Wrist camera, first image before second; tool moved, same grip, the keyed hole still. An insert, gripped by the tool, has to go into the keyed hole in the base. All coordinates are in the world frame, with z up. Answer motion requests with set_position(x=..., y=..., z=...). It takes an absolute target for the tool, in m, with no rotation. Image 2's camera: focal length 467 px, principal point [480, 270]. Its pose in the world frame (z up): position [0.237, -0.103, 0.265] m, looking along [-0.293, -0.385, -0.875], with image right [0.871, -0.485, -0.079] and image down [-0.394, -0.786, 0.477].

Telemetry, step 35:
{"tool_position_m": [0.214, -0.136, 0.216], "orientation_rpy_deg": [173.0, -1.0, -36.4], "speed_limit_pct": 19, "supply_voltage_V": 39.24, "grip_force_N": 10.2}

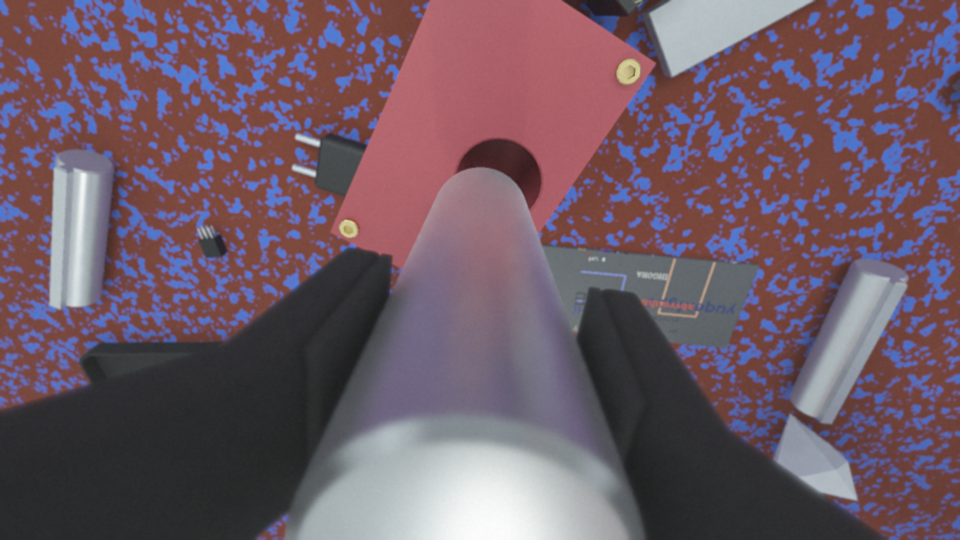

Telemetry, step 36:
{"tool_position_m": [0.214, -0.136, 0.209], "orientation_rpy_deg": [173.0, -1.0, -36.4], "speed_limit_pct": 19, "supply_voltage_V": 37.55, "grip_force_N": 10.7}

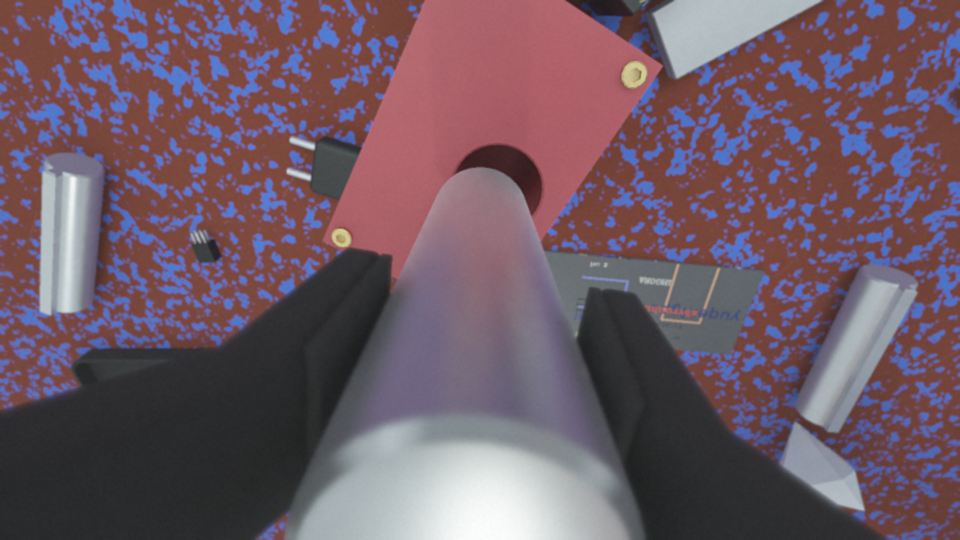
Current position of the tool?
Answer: [0.214, -0.136, 0.209]
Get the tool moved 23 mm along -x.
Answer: set_position(x=0.191, y=-0.136, z=0.209)
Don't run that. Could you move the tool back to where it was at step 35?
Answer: set_position(x=0.214, y=-0.136, z=0.216)
